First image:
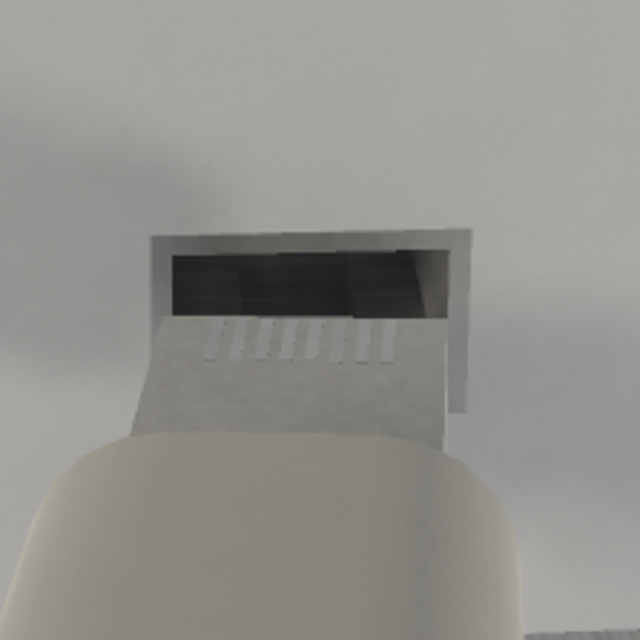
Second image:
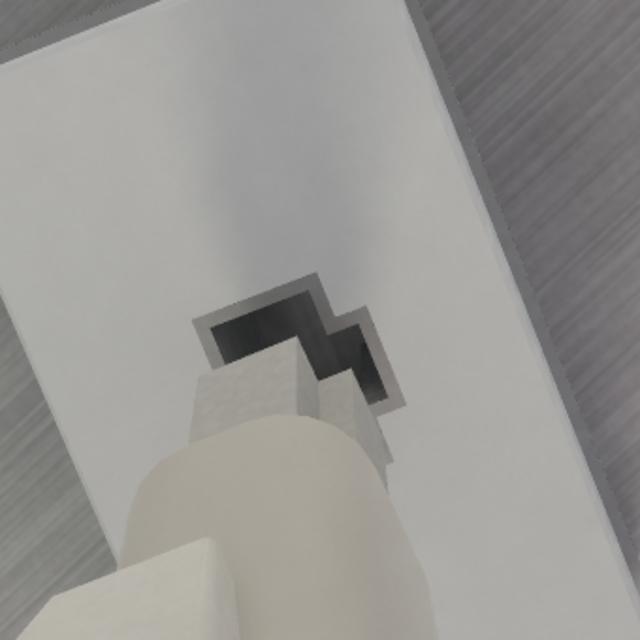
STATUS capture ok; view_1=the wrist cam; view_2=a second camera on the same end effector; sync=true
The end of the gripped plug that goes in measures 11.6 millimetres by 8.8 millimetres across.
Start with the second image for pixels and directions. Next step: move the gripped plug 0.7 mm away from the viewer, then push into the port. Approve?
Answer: Not yet. That move goes the wrong way. Swing the gripped plug's back end 4° to the left and 7° toward the viewer, pivoting on its leading end. Shift the gripped plug 0.7 mm toward the viewer. Then guide it straight in.
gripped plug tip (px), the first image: (306, 387)
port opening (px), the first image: (311, 325)
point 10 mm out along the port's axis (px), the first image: (327, 444)
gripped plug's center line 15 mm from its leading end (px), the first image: (275, 598)
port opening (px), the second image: (293, 391)
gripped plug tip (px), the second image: (285, 433)
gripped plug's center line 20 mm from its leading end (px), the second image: (281, 618)
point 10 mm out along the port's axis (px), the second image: (284, 444)
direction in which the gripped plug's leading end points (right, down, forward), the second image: [-0.03, -0.24, 0.97]
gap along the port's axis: 6.2 mm
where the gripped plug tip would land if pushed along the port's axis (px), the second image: (291, 401)
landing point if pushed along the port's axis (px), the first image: (297, 317)
